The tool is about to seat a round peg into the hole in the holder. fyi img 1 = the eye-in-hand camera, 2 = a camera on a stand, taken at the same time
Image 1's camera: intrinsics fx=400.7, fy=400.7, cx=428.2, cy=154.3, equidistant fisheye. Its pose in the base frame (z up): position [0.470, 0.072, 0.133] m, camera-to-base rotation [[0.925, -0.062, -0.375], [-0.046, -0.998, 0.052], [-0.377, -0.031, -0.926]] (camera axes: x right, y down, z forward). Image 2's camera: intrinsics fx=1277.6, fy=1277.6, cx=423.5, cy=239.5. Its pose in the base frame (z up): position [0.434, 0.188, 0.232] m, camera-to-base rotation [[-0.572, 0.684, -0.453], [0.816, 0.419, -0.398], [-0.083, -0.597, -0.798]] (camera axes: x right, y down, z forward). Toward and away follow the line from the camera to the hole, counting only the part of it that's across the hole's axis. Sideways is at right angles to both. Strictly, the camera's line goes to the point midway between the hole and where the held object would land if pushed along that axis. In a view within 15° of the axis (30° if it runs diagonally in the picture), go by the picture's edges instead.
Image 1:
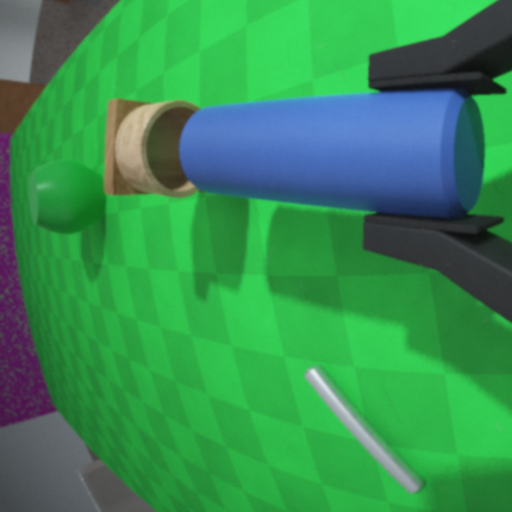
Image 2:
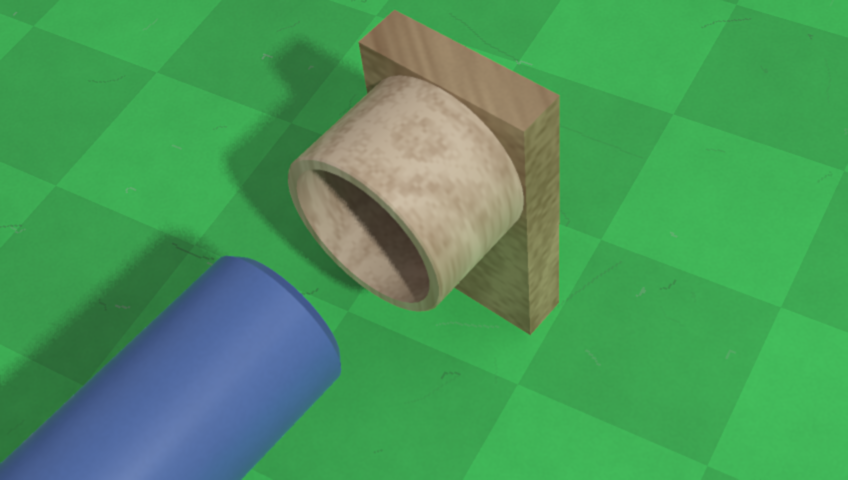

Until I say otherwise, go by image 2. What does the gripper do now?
It's lined up and straight, so guide it straight in.
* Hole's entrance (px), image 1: [181, 149]
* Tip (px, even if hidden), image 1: [211, 149]
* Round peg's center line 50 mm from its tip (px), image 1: [323, 151]
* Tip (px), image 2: [285, 311]
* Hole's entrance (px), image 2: [361, 237]
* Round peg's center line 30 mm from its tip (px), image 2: [163, 433]
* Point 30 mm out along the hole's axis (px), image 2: [248, 349]
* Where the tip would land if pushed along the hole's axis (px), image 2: [361, 236]
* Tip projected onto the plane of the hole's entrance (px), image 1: [180, 149]
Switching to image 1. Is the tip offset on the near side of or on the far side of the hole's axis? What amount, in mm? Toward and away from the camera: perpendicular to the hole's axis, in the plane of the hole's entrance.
Near side, 0.3 mm
